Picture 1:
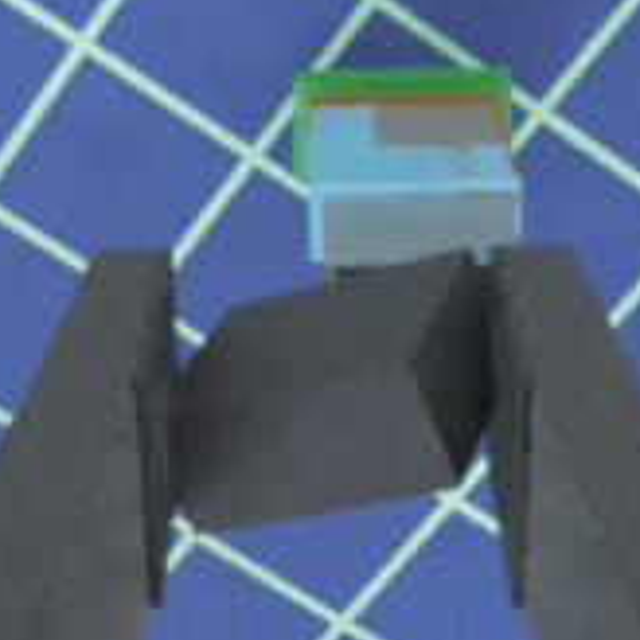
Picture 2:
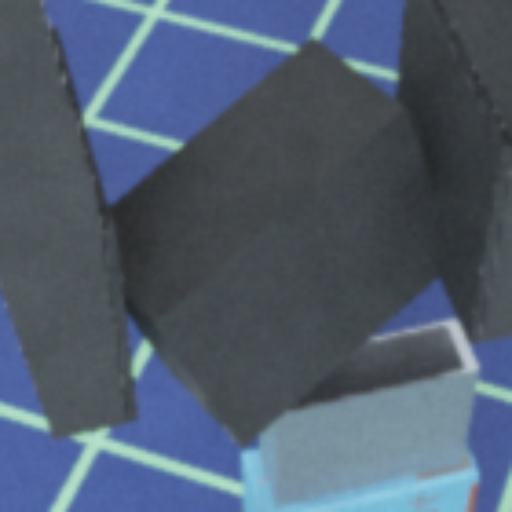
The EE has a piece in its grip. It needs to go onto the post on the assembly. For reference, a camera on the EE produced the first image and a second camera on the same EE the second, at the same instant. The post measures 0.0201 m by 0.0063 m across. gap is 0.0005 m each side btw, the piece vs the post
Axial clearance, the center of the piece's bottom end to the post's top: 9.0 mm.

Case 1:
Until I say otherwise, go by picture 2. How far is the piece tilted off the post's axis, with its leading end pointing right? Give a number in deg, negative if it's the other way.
16

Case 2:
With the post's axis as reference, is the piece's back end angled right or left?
Left

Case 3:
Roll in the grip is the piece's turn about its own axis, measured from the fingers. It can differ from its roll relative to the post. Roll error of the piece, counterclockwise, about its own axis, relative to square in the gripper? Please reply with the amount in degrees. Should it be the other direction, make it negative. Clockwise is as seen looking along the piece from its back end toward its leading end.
22

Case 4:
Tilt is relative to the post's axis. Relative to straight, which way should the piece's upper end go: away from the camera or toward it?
Its upper end should go away from the camera.

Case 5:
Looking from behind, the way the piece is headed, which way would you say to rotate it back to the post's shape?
Clockwise.

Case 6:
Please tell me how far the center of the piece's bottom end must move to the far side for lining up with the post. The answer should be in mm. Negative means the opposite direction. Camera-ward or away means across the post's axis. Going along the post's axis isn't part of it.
1

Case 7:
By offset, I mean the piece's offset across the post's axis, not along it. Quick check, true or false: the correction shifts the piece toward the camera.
False

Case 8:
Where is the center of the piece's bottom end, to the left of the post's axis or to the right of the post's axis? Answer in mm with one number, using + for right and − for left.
-6

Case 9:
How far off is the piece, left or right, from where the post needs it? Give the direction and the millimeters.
6 mm left
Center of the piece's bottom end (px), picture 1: (369, 329)
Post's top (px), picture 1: (423, 291)
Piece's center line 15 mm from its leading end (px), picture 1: (322, 409)
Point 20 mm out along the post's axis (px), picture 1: (437, 391)
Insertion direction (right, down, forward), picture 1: [0.05, -0.38, 0.92]
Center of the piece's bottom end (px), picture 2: (311, 317)
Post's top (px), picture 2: (368, 366)
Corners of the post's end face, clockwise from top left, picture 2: (258, 363), (457, 318), (479, 369), (276, 416)
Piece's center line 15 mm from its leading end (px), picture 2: (264, 226)
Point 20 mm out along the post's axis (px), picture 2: (380, 228)
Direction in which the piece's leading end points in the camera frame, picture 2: [0.28, 0.49, 0.83]
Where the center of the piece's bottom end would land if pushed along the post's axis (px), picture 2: (310, 375)
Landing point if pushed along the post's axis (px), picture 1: (366, 288)
